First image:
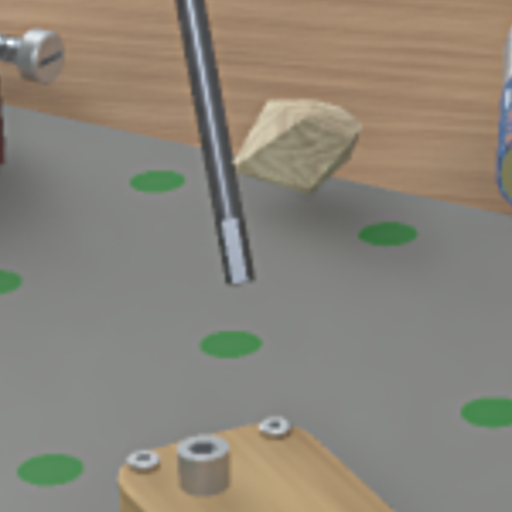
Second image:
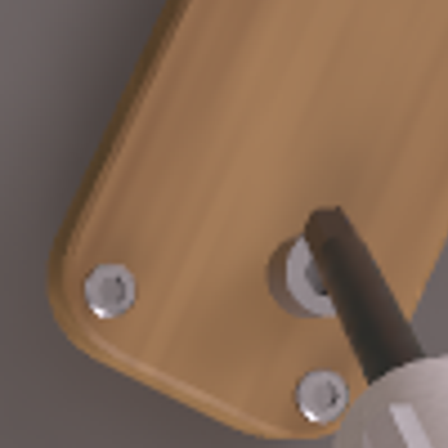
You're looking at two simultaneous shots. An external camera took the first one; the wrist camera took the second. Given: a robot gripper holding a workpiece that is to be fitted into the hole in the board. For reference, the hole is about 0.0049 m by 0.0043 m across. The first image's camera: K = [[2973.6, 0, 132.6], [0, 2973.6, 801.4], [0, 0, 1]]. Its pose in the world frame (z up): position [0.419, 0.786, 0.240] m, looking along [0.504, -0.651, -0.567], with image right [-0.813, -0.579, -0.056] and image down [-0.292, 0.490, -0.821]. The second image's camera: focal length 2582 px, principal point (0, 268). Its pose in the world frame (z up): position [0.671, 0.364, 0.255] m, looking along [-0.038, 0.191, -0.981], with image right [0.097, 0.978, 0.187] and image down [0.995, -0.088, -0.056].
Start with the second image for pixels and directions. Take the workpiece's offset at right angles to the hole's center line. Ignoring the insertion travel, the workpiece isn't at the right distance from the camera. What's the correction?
Move it farther from the camera.
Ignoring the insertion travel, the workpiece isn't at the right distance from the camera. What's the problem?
It's too close to the camera.
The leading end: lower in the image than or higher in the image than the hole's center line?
higher
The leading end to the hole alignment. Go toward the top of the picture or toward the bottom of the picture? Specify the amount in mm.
4 mm down
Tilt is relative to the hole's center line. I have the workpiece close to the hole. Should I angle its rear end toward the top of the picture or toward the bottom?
Top
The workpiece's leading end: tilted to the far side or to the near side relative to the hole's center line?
far side
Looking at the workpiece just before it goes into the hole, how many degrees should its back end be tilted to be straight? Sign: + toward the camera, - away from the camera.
-14°
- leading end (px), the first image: (241, 283)
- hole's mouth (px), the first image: (203, 447)
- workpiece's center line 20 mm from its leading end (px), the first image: (217, 154)
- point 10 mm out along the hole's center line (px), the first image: (200, 391)
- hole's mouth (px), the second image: (327, 272)
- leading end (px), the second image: (327, 229)
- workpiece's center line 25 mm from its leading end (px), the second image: (369, 314)
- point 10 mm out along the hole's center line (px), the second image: (361, 266)
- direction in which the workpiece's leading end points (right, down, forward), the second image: [-0.01, -0.28, 0.96]
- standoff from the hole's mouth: 26 mm
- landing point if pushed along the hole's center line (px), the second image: (243, 248)
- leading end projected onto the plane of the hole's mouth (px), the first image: (246, 431)
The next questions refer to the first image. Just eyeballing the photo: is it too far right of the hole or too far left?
It's too far right.
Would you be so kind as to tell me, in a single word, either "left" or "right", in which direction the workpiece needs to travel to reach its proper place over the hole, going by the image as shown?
left
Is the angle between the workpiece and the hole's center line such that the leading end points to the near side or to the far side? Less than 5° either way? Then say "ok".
near side
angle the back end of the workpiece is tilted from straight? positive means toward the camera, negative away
-20°
